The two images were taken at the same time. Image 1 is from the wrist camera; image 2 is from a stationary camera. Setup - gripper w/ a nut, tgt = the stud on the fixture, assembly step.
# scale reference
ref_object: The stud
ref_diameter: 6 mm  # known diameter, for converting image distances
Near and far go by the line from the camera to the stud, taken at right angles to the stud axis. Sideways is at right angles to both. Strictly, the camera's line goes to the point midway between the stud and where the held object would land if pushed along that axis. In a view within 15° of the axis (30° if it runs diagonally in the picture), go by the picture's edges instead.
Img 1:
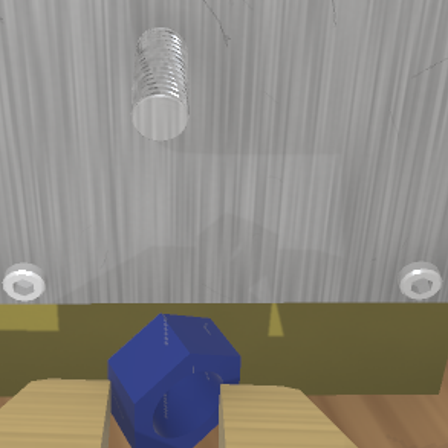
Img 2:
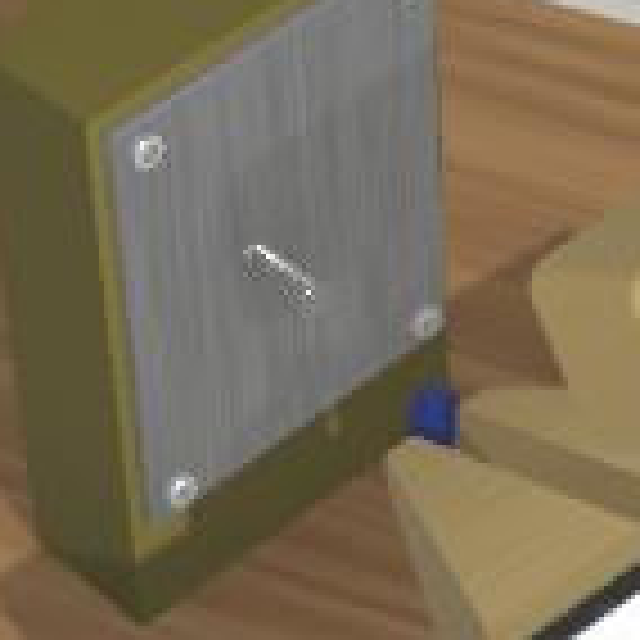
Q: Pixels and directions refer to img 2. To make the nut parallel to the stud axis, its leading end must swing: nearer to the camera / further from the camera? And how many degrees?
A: 14 deg further
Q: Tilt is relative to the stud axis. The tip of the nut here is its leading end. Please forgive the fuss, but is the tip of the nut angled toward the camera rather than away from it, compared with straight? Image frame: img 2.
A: Yes
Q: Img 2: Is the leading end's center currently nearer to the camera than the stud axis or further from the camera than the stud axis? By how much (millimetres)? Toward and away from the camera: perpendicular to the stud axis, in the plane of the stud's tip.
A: 8.1 mm further
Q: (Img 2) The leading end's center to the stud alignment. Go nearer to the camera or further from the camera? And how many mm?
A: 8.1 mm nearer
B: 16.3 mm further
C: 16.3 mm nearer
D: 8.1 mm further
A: A
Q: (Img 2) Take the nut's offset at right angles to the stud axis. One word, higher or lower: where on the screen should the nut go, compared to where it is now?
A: higher
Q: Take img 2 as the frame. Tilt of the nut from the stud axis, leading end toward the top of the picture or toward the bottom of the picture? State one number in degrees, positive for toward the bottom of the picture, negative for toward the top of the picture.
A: 26
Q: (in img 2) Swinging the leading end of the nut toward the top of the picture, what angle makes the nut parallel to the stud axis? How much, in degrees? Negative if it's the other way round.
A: 26
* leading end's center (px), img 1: [158, 360]
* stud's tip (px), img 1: [160, 119]
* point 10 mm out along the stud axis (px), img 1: [159, 183]
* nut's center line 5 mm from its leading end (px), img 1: [188, 403]
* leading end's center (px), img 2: [417, 419]
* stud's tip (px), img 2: [315, 302]
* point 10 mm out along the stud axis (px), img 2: [361, 334]
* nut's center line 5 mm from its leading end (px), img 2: [449, 424]
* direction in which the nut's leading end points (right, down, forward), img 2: [-0.90, -0.11, 0.43]
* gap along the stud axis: 21.2 mm
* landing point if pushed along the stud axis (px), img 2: [318, 349]
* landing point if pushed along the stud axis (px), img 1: [161, 194]
